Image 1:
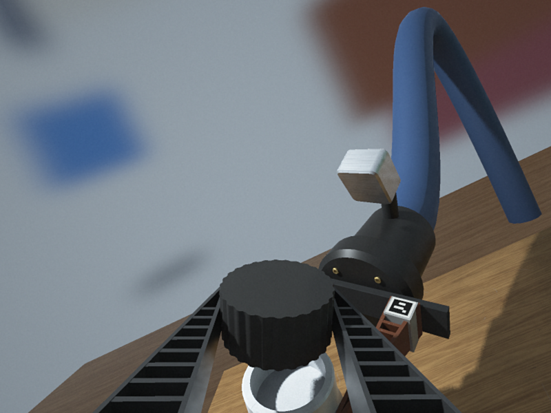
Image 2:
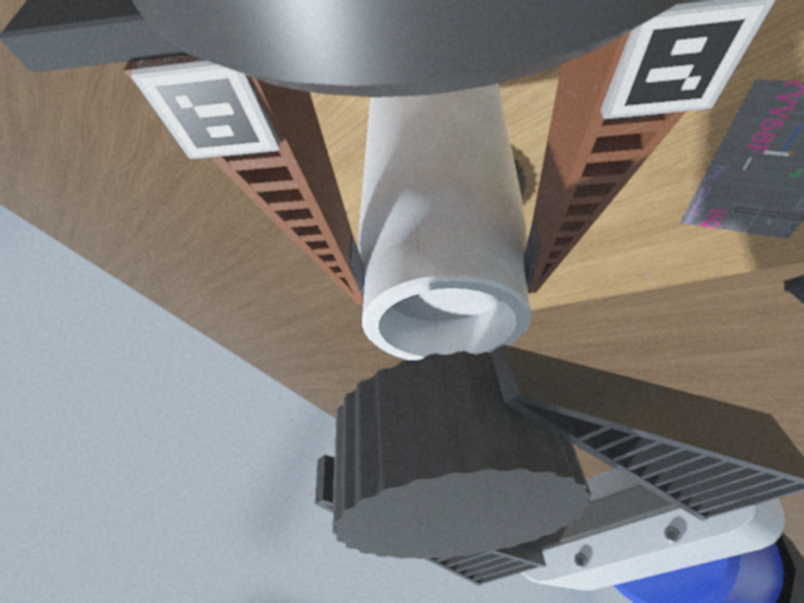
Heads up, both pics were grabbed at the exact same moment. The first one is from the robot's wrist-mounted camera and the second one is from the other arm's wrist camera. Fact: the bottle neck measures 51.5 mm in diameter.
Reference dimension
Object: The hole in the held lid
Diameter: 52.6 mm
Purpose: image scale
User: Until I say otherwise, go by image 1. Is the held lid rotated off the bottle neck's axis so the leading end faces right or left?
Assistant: Left
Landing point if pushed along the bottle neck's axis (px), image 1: (287, 370)
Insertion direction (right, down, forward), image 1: [0.19, 0.93, 0.32]
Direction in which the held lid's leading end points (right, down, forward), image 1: [-0.01, 0.97, 0.26]
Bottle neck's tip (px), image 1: (287, 374)
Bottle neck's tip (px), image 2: (446, 328)
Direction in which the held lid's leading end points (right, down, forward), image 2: [-0.08, -0.72, 0.69]
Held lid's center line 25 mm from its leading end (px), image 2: (460, 515)

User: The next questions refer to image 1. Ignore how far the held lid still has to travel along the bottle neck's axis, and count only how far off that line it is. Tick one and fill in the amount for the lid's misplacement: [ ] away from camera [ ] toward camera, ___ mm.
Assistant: Away from camera, 3 mm

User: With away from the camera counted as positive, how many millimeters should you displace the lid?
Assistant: -3 mm
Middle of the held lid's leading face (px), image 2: (444, 417)
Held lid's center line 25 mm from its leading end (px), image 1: (277, 286)
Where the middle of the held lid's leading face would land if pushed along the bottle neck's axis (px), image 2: (440, 325)
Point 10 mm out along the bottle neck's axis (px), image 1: (283, 360)
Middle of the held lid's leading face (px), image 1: (277, 329)
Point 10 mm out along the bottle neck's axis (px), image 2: (447, 357)

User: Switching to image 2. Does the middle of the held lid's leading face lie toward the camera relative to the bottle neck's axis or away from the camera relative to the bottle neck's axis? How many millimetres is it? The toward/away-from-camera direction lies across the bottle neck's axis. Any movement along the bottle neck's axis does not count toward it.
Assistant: Toward, 2 mm

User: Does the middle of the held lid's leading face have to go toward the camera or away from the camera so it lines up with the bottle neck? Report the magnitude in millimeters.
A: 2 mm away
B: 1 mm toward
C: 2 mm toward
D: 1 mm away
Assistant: A
